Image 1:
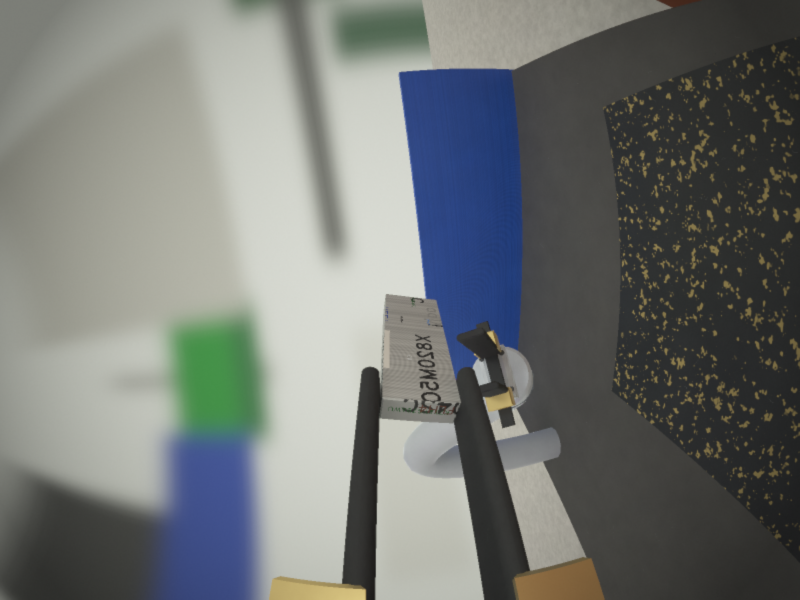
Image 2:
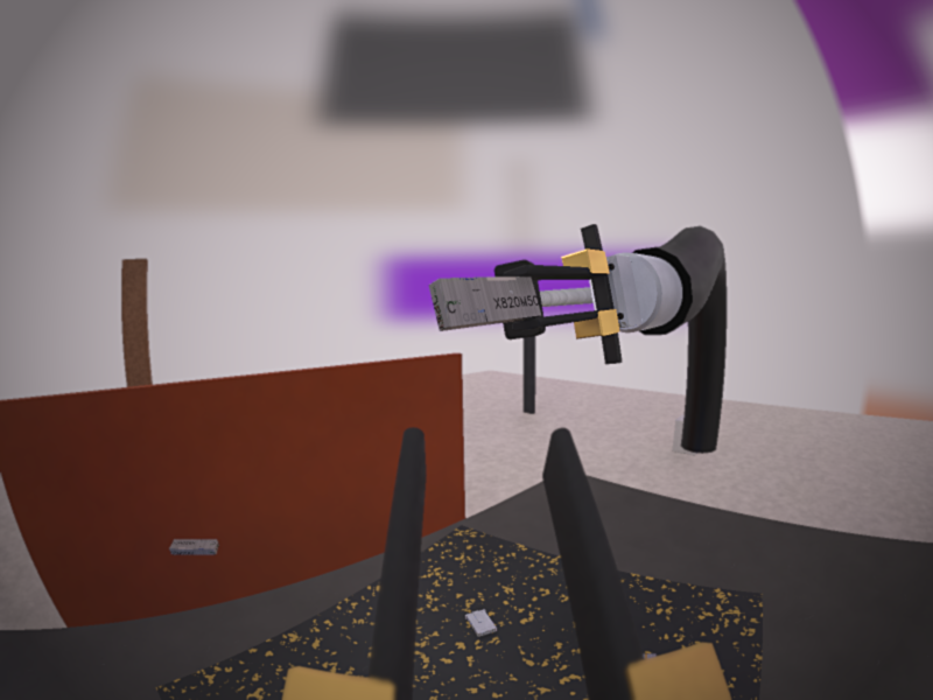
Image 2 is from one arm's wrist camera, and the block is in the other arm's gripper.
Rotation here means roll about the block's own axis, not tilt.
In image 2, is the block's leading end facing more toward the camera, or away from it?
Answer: Toward
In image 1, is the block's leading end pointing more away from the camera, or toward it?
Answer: Away
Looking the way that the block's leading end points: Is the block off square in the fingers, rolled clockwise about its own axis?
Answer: Yes
